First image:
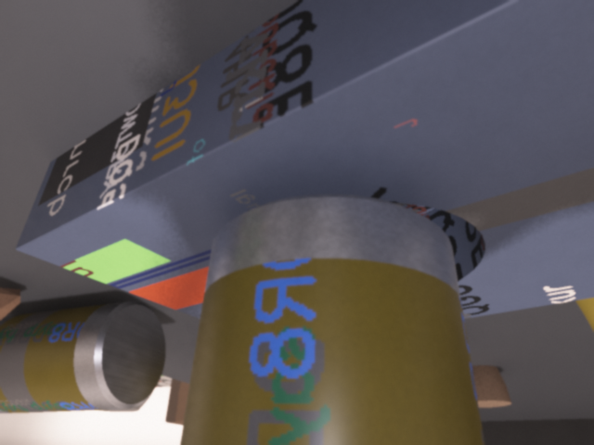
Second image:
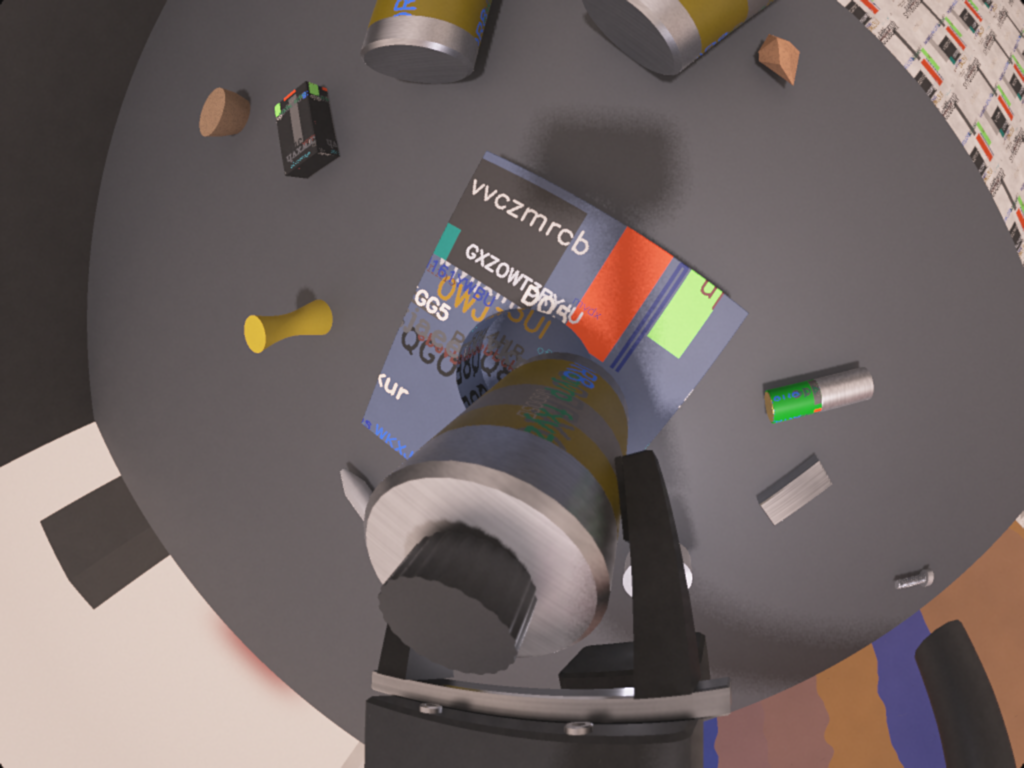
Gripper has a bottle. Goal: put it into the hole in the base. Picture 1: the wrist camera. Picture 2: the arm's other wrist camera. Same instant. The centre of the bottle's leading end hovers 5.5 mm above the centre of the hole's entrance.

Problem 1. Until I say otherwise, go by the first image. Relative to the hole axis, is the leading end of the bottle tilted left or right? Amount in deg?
Right, 1 degree

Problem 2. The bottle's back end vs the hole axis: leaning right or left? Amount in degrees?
Left, 1 degree

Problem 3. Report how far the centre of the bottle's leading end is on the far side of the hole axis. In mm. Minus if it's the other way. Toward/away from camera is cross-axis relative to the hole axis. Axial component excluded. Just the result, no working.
-17.5

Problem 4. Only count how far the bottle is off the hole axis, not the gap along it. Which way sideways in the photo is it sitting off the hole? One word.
left

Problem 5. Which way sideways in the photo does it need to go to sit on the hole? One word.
right
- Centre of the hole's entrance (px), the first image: (366, 263)
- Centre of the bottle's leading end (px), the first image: (329, 253)
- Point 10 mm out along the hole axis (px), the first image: (369, 301)
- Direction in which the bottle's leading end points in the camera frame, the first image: [0.04, -0.86, 0.51]
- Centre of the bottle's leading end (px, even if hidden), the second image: (561, 417)
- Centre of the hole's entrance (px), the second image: (522, 381)
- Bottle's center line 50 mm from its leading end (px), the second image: (525, 486)
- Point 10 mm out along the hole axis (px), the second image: (514, 390)
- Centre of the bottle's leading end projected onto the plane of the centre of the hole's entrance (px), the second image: (564, 411)
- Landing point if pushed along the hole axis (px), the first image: (328, 231)

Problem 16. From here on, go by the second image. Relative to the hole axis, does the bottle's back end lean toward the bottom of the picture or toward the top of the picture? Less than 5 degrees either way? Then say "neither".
neither

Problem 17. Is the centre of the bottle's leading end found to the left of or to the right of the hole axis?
Right

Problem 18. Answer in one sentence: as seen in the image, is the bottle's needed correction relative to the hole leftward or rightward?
Its needed correction is leftward.

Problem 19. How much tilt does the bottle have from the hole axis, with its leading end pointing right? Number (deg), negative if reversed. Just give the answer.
-1
